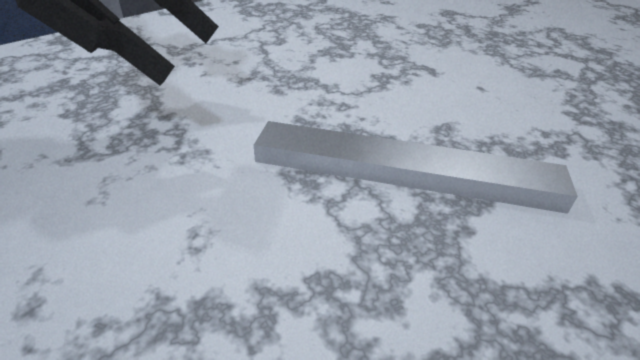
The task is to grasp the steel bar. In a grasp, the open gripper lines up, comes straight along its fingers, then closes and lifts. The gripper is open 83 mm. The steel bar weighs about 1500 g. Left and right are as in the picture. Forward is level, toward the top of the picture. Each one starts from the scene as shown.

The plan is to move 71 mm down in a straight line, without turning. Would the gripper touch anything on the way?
Yes

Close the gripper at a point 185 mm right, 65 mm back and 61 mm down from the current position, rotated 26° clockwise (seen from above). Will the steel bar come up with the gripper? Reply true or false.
false

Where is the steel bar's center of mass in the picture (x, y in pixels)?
(405, 163)
